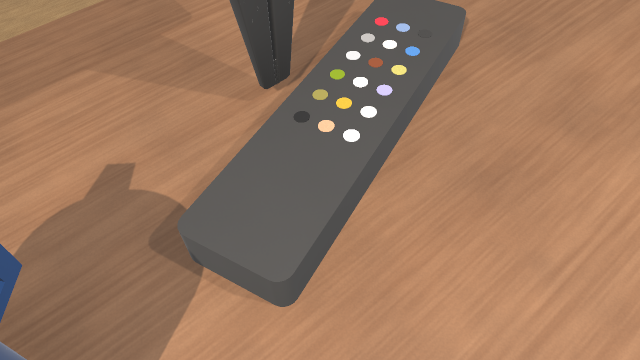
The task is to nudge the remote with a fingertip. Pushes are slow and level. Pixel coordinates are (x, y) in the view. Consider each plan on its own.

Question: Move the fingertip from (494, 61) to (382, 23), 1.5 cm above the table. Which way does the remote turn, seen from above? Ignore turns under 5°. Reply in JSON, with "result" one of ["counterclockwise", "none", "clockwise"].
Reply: {"result": "counterclockwise"}

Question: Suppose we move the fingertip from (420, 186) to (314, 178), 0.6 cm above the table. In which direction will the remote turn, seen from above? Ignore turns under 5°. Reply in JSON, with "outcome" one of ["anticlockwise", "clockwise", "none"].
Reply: {"outcome": "clockwise"}

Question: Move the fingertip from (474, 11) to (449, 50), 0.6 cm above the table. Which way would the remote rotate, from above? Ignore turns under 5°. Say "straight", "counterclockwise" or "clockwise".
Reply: straight

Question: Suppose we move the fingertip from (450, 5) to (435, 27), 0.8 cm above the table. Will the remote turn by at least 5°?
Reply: No.
